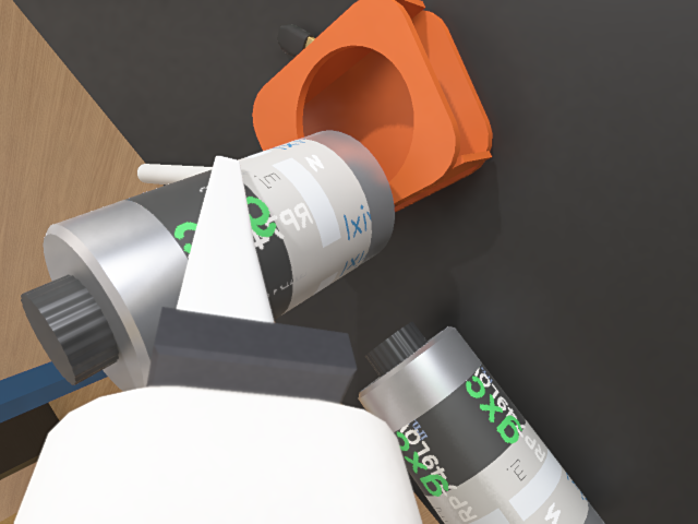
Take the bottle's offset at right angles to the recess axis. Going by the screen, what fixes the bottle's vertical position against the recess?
Bring it higher

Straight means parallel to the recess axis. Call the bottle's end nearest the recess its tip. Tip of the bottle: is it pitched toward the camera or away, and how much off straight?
Toward, 8°

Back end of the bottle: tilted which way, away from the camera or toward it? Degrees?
Away from the camera, 8°

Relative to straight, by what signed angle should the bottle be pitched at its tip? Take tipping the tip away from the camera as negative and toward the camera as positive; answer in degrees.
-8°

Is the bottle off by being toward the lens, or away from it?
Away from the lens, 1.4 mm.

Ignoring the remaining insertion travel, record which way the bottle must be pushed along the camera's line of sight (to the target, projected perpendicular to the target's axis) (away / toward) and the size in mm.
Toward, 1.4 mm

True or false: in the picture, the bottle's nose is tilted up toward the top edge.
True

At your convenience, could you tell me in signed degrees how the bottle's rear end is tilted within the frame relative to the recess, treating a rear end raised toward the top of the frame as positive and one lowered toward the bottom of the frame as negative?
-11°

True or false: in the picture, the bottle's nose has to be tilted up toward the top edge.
False
